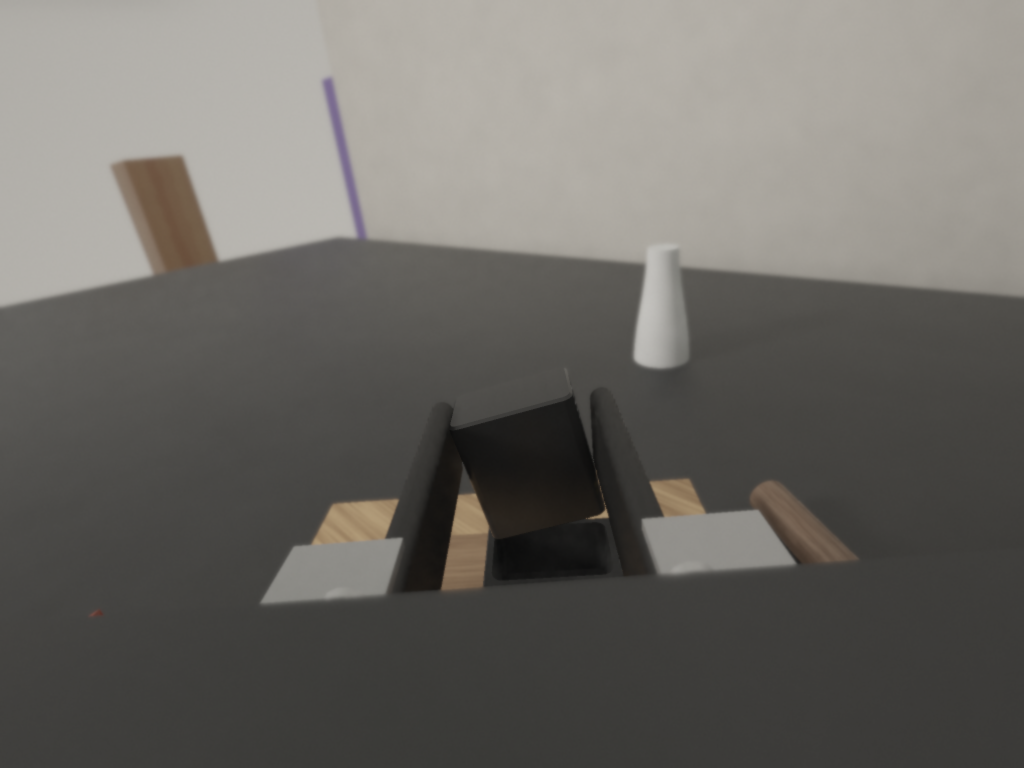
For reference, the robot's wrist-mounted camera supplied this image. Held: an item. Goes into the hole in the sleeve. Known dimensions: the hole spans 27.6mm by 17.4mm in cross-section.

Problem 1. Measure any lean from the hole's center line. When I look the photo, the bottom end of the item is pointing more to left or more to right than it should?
right

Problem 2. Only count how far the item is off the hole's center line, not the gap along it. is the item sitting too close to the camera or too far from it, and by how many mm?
too far from the camera, 5.3 mm

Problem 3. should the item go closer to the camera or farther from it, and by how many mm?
closer to the camera, 5.3 mm

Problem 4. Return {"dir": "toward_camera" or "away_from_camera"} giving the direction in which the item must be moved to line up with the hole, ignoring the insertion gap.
{"dir": "toward_camera"}
